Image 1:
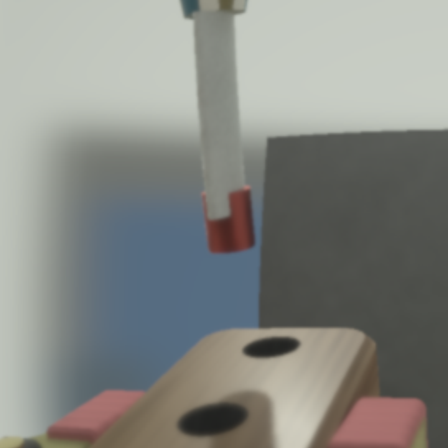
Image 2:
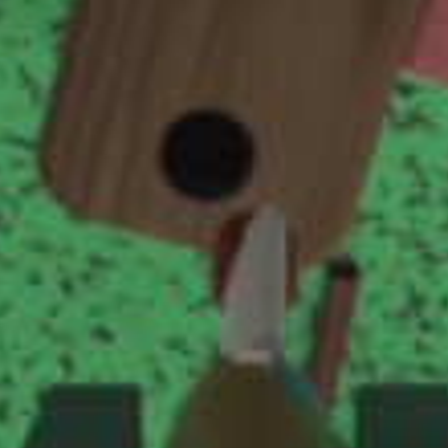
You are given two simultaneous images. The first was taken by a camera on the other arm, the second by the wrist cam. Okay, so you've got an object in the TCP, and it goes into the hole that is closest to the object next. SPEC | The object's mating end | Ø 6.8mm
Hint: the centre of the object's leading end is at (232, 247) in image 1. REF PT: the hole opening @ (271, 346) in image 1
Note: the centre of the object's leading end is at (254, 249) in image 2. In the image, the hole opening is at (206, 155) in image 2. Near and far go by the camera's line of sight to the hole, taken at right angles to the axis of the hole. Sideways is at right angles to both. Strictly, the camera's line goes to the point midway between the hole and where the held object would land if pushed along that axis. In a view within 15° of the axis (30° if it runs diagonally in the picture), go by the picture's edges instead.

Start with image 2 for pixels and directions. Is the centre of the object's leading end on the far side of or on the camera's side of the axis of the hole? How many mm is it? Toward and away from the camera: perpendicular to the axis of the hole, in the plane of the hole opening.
Far side, 3.3 mm
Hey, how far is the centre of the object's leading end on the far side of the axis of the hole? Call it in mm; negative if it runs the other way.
3.3
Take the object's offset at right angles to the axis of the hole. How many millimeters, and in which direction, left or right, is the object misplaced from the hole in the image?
4.6 mm, right
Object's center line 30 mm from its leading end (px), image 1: (215, 32)
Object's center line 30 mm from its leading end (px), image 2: (250, 394)
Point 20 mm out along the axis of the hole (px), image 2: (197, 228)
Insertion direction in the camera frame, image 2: [0.00, -0.32, 0.95]
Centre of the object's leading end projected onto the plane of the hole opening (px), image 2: (257, 197)
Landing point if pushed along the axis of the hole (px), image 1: (244, 340)
